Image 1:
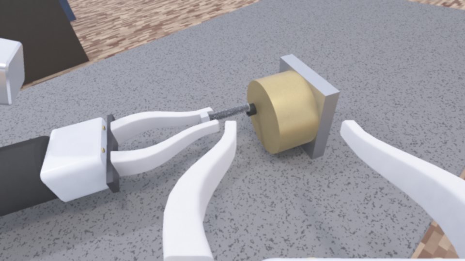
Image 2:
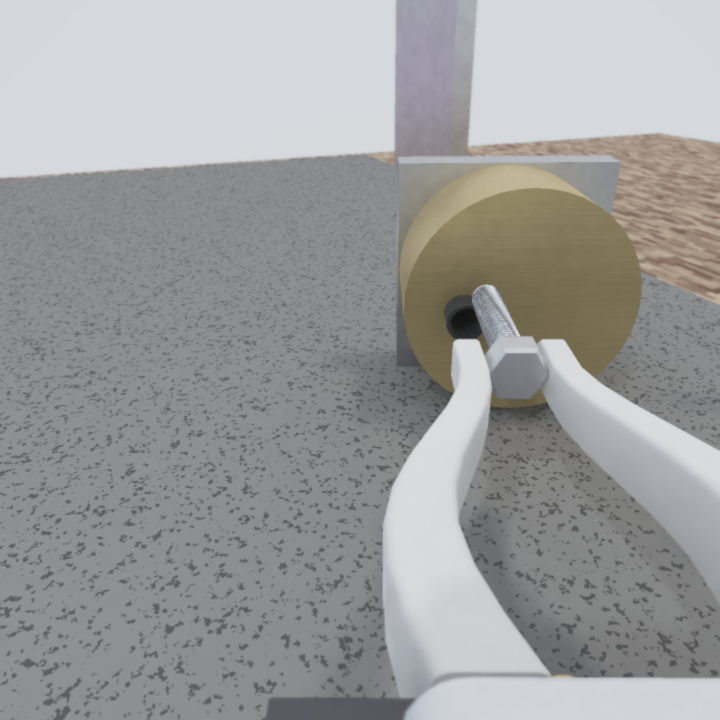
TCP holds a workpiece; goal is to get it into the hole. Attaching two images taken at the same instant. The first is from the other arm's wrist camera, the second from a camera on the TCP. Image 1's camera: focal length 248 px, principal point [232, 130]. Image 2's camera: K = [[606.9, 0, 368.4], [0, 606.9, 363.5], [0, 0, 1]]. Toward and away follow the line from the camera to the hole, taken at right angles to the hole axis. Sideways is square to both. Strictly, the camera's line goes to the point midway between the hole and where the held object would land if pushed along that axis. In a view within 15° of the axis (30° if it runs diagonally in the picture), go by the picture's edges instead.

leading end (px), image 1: [248, 107]
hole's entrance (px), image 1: [247, 110]
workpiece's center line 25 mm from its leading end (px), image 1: [228, 113]
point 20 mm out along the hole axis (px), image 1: [231, 115]
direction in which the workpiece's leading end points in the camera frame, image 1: [0.94, -0.29, 0.20]
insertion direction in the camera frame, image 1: [0.94, -0.29, 0.20]
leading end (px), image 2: [485, 297]
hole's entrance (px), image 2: [466, 323]
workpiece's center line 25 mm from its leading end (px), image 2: [498, 327]
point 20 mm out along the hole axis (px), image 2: [474, 348]
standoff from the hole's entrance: 0.0002 m
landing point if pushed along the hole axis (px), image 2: [485, 297]
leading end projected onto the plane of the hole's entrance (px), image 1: [248, 107]
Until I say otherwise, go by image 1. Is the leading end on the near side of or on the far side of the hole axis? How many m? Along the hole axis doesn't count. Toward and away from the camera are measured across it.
near side, 0.0108 m
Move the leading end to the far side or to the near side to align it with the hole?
far side
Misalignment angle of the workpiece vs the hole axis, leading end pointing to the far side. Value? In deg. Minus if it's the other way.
0
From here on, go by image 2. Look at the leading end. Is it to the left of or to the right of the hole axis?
right
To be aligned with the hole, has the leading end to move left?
yes
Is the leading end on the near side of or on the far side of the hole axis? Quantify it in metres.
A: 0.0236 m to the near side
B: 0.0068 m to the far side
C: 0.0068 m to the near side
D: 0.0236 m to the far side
C
